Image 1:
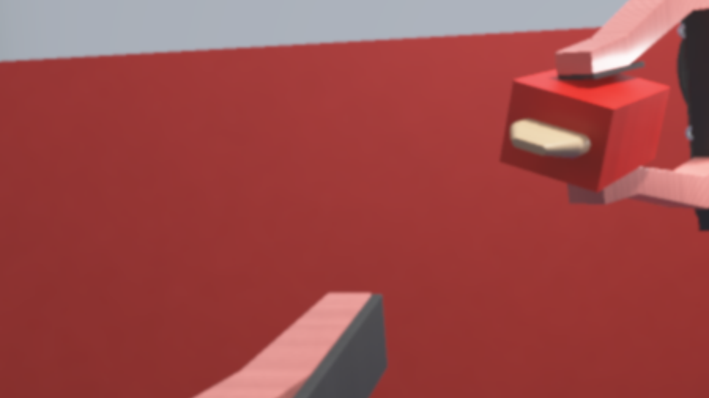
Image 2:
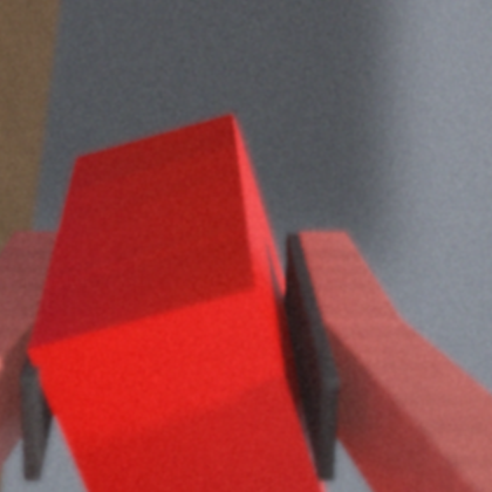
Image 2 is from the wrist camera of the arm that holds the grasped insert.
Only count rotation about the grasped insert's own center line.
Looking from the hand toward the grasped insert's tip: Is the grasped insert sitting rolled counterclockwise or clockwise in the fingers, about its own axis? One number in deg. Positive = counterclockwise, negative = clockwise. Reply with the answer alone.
17

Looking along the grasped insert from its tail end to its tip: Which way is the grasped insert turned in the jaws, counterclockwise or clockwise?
counterclockwise

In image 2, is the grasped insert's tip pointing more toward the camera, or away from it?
away

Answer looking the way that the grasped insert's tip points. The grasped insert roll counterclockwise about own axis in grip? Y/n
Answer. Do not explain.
yes

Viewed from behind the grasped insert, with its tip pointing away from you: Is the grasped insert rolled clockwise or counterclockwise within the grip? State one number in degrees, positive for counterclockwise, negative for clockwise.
17

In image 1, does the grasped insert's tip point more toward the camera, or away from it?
toward
